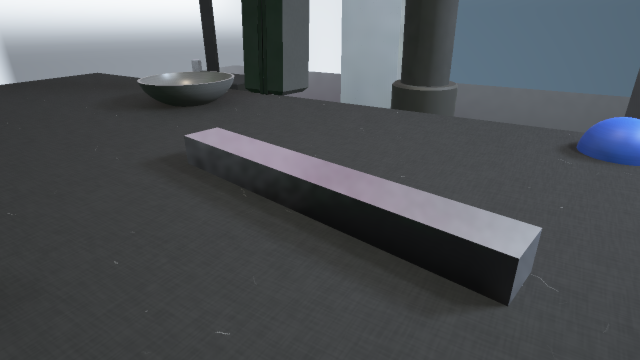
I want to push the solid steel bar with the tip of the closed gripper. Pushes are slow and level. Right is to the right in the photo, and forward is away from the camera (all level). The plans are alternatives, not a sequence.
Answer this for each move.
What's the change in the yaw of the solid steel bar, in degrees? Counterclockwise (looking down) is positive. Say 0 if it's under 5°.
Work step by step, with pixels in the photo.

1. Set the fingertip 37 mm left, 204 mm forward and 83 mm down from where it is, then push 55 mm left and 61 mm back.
Center of mass: [312, 185]
Path: [264, 143] to [179, 168]
Looking along the push, its line passes 108 mm right of the center of mass.
Pushing on the right turns it counterclockwise.
Answer: 19

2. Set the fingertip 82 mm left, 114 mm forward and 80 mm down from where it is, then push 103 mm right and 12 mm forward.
Center of mass: [312, 185]
Path: [179, 180] to [330, 172]
Looking along the push, its line passes 31 mm left of the center of mass.
Pushing on the left turns it clockwise.
Answer: -28

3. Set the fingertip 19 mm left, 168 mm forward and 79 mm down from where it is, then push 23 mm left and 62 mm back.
Center of mass: [312, 185]
Path: [280, 152] to [235, 183]
Looking along the push, its line passes 52 mm right of the center of mass.
Pushing on the right turns it counterclockwise.
Answer: 21

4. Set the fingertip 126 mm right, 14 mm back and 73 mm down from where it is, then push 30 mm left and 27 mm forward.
Center of mass: [312, 185]
Path: [629, 299] to [512, 256]
Looking along the push, its line passes 1 mm left of the center of mass.
That leaves almost no lever to turn it.
Answer: 0
